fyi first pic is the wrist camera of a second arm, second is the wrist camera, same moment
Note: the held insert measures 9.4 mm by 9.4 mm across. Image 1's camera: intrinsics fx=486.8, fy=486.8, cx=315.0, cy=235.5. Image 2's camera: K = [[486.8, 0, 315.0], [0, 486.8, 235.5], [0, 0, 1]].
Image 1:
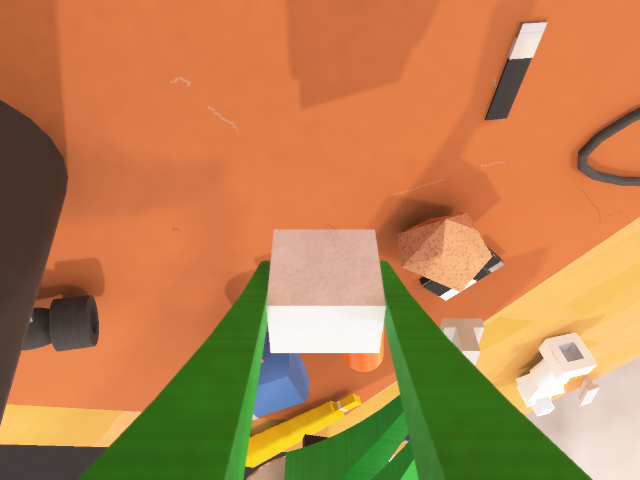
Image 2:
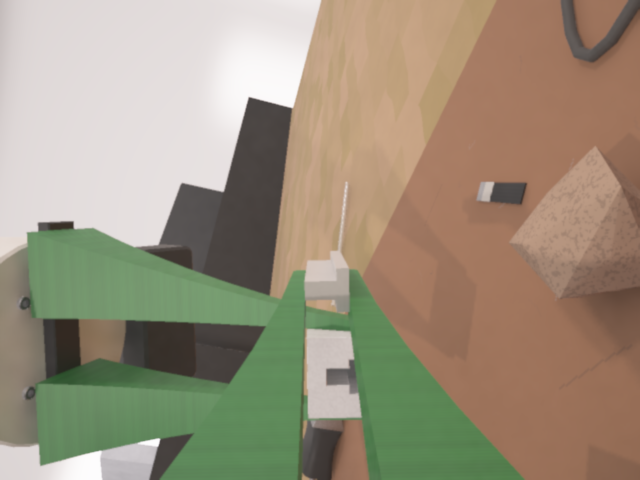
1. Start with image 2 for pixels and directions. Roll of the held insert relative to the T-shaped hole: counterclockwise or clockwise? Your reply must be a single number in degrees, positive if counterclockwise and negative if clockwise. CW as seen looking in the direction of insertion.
0

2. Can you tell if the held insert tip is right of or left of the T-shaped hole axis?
left

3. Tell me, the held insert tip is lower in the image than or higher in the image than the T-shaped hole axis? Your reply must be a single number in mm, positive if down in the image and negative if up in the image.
-32.8

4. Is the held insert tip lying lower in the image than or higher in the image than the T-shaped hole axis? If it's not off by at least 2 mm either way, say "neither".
higher

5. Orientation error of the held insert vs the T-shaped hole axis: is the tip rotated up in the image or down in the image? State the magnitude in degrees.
0 degrees

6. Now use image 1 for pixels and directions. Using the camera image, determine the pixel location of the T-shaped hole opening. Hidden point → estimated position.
(325, 315)

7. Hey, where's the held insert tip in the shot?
(466, 334)

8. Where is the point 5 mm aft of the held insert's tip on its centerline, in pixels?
(462, 347)

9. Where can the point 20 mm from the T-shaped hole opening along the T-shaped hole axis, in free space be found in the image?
(324, 364)

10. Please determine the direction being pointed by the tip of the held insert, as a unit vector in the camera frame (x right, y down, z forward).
[0.00, -0.76, -0.65]

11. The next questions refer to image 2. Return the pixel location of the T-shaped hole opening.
(344, 376)

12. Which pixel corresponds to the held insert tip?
(323, 267)

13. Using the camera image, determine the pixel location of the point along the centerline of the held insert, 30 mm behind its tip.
(326, 283)

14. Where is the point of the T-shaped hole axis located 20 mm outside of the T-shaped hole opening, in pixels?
(348, 404)

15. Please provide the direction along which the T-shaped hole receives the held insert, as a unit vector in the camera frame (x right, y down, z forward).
[0.00, -0.06, 1.00]

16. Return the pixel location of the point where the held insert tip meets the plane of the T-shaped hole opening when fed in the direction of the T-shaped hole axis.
(323, 267)

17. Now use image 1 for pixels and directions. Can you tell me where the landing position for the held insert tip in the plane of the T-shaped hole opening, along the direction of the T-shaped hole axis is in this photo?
(466, 333)

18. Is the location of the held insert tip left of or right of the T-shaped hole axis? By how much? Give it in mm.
right, 33.2 mm

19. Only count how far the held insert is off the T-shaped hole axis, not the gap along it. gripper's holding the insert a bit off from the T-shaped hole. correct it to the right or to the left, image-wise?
to the left
